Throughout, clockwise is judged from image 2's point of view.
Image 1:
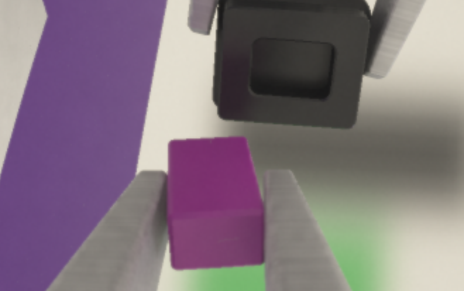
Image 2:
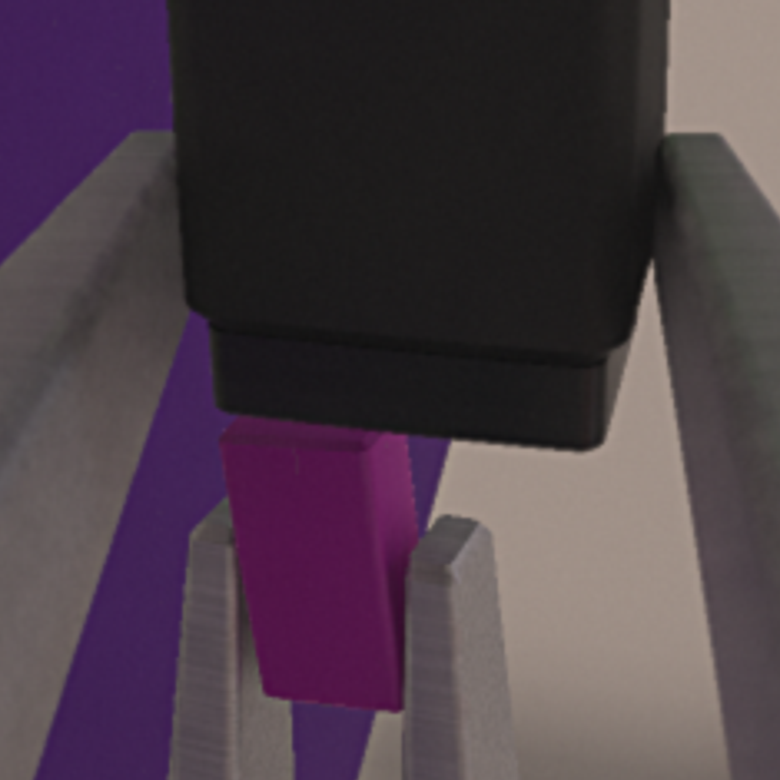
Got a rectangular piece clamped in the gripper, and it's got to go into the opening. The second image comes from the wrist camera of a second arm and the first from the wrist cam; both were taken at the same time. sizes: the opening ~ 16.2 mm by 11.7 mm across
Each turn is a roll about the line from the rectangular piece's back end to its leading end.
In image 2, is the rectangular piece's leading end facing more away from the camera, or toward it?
Toward
